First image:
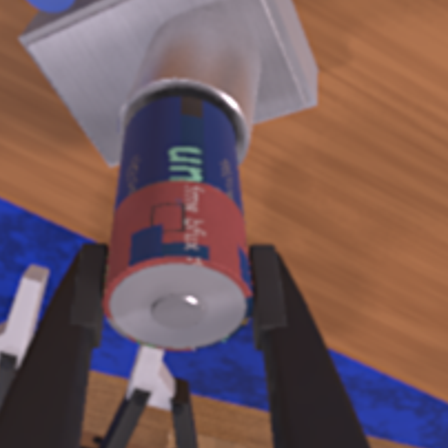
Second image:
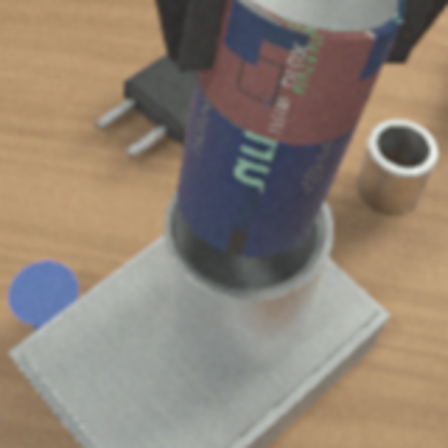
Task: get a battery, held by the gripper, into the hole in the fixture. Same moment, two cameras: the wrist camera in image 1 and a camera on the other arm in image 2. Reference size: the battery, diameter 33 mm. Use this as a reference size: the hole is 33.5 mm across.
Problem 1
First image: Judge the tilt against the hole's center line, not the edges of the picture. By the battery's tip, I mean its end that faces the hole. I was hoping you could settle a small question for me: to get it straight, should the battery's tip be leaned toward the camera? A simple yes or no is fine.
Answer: Yes

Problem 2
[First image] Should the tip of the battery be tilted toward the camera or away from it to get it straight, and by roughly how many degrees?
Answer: Toward the camera, 4°

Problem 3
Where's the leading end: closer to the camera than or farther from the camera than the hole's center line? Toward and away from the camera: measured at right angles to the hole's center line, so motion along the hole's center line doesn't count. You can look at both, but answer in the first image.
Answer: closer

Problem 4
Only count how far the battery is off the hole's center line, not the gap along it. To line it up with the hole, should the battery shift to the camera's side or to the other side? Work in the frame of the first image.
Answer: the other side

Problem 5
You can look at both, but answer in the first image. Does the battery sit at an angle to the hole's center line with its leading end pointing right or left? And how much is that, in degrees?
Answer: left, 9°

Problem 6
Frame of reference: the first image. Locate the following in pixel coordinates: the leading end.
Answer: [179, 144]

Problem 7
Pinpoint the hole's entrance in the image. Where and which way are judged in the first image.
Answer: [182, 137]

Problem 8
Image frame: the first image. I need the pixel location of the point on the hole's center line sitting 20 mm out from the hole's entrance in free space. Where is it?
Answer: [170, 180]

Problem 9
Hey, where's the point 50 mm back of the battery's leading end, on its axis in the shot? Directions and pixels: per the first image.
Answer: [177, 271]

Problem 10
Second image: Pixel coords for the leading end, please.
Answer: [247, 199]

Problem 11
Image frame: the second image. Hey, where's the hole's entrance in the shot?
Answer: [248, 223]

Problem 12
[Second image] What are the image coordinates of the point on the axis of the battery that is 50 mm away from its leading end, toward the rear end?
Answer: [299, 27]

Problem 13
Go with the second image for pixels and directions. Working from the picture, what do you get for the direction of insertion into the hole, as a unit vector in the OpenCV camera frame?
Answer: [0.02, 0.47, 0.88]

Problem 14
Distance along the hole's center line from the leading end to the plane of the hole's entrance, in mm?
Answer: 7 mm

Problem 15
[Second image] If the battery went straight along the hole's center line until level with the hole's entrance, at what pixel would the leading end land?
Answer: [246, 215]

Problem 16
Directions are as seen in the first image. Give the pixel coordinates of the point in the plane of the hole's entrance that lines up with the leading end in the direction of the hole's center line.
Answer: [183, 130]
